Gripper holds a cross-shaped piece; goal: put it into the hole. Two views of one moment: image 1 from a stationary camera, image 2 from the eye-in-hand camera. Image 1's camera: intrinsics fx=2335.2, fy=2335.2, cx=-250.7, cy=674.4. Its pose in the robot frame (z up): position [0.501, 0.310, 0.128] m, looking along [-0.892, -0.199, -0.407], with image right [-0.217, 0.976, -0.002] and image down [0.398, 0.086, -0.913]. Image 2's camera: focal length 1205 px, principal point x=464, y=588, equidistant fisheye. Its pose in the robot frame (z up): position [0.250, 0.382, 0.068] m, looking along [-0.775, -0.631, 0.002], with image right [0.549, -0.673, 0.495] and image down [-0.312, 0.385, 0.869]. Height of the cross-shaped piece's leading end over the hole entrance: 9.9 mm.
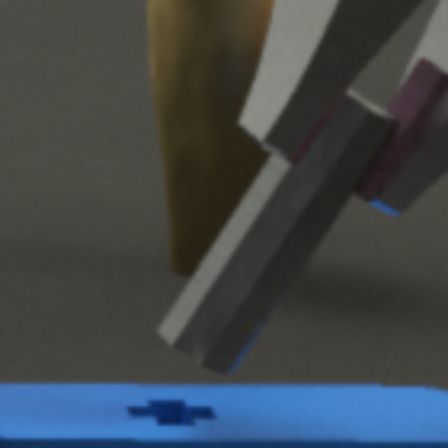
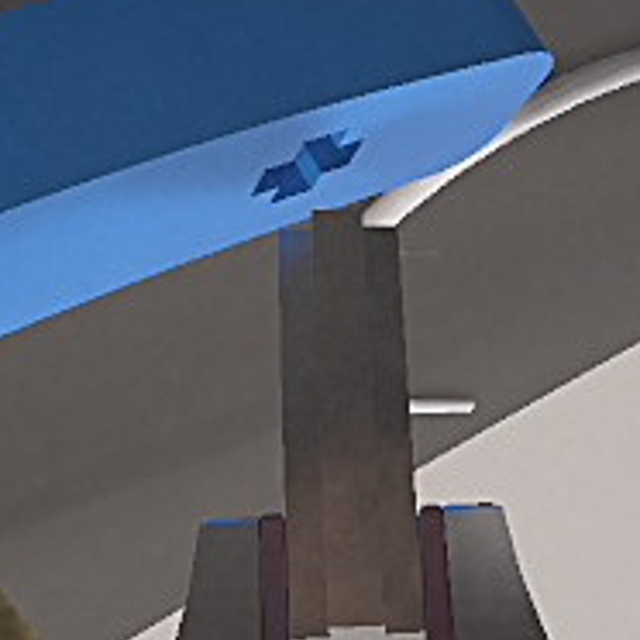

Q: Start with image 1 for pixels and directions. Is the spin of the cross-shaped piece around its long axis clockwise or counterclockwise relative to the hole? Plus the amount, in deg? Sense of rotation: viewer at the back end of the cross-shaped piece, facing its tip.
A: counterclockwise, 20.2°
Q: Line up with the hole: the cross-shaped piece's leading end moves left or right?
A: left
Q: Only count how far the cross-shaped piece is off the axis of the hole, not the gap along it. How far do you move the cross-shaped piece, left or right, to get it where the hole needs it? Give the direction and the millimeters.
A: 2.9 mm left
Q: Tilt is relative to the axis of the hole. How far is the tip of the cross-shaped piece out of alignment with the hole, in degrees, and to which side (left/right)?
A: 28.7 degrees, left
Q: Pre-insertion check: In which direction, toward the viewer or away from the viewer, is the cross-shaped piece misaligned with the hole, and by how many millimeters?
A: Toward the viewer, 1.6 mm
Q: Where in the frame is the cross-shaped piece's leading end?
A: x=195, y=352
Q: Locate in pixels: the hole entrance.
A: x=171, y=412
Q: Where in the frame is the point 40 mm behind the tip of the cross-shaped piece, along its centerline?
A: x=353, y=113
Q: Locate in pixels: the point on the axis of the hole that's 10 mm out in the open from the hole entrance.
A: x=176, y=347
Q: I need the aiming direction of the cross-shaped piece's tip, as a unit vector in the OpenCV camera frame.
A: [-0.48, 0.78, 0.40]
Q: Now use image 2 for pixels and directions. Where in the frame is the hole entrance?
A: x=308, y=167
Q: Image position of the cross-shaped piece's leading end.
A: x=338, y=240
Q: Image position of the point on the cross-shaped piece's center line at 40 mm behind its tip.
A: x=357, y=619
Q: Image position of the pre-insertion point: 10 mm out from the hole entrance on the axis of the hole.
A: x=352, y=242
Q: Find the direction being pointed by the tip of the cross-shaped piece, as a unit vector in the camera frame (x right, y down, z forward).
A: [-0.08, -0.96, 0.25]
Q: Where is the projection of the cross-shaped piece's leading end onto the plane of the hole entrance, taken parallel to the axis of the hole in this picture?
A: x=293, y=163
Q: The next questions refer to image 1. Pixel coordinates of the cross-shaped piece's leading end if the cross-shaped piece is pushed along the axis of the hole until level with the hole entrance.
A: x=190, y=416
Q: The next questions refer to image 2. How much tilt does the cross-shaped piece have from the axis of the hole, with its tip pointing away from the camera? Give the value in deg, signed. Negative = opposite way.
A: 17.6
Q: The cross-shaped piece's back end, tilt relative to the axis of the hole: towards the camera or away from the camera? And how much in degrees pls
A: towards, 17.6°
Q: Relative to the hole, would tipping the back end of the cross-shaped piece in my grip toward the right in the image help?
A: Yes
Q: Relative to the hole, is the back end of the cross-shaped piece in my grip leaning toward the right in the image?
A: No
